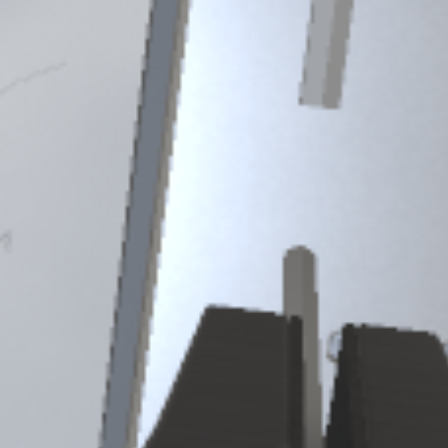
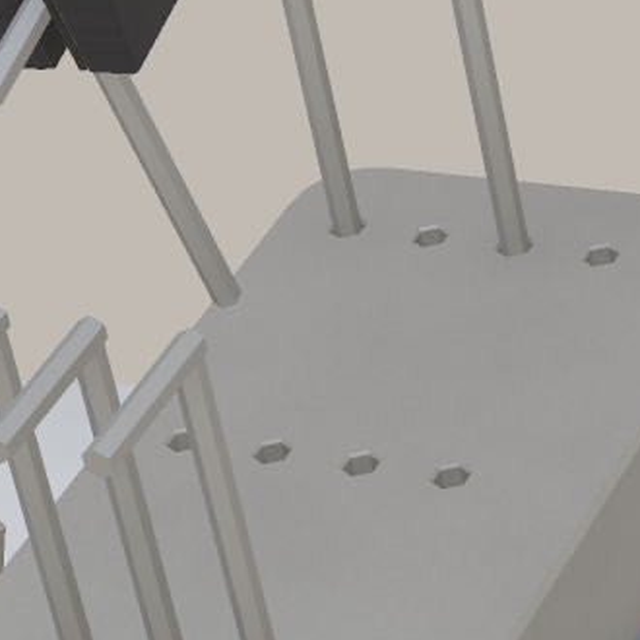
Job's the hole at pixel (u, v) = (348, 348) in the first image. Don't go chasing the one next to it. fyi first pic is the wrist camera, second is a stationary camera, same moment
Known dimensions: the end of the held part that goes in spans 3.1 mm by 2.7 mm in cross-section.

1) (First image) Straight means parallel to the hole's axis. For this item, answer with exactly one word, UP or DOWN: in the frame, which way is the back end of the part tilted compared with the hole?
DOWN

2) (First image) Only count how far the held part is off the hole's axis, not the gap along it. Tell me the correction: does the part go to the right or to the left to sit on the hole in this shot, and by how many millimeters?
To the right, 6 millimeters

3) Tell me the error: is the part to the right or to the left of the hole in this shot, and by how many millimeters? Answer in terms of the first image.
To the left, 6 millimeters

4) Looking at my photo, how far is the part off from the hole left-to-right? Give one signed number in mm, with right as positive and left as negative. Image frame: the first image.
-6 mm

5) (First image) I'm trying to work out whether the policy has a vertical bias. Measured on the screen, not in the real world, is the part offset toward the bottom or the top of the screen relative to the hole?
Top

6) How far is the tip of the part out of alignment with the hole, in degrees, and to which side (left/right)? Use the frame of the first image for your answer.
5 degrees, right

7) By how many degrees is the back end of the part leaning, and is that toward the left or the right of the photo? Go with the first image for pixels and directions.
5°, toward the left.
